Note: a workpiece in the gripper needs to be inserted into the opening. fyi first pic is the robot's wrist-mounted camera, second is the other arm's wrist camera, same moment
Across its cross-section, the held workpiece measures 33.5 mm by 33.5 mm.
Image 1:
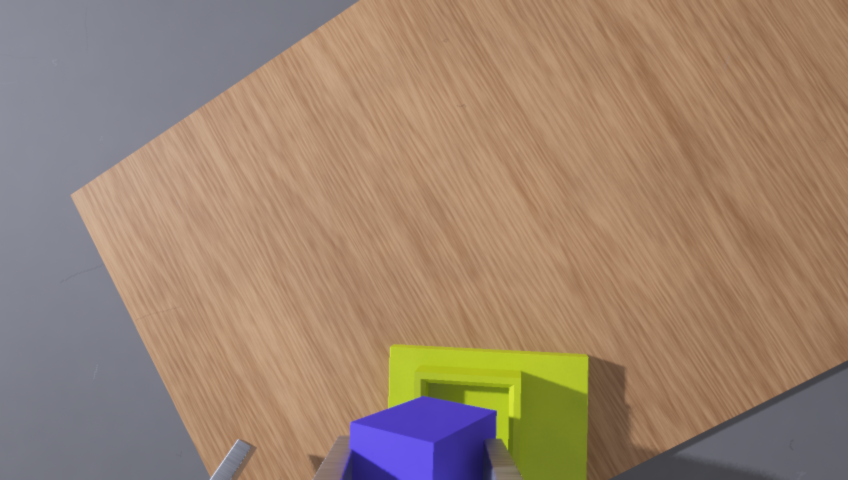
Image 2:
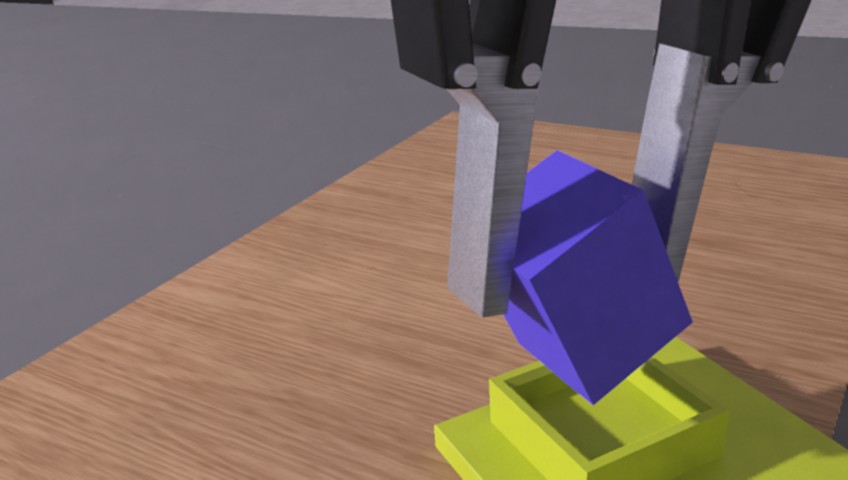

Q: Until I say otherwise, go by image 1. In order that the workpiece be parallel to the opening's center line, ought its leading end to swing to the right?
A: No

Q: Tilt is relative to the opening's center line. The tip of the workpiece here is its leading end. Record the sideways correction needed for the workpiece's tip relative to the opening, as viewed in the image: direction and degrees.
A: Left, 23°

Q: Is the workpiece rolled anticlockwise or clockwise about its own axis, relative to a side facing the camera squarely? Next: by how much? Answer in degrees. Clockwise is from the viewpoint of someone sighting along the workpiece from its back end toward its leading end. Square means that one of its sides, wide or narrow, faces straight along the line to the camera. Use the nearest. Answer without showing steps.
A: 35° clockwise

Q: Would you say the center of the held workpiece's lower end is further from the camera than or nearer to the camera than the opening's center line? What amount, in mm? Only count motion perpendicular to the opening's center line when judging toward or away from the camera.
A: 0.7 mm further

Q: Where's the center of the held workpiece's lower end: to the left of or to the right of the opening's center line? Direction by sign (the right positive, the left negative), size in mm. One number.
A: -1.3

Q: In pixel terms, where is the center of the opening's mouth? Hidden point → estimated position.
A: (465, 428)

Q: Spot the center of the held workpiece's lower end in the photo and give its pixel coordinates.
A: (457, 446)

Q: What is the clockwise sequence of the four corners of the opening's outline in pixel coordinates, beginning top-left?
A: (425, 383), (509, 388), (507, 475), (423, 467)

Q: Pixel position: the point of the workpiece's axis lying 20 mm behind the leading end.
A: (429, 461)

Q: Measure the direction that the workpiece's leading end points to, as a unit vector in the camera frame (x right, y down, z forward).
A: [0.54, 0.04, 0.84]

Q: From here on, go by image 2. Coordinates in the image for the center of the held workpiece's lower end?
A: (602, 333)

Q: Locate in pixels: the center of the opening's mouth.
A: (603, 393)

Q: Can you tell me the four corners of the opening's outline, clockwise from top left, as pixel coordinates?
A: (512, 382), (614, 343), (701, 406), (590, 454)

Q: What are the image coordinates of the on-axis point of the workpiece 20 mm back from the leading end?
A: (577, 281)

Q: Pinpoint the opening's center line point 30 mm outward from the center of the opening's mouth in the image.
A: (606, 300)

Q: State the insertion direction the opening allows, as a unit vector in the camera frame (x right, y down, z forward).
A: [0.07, 0.90, 0.44]

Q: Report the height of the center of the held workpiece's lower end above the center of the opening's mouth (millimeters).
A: 20.3

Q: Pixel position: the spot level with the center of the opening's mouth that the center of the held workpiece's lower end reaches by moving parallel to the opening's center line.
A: (600, 396)

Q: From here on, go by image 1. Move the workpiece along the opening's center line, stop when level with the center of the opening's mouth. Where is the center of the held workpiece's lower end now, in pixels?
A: (462, 429)
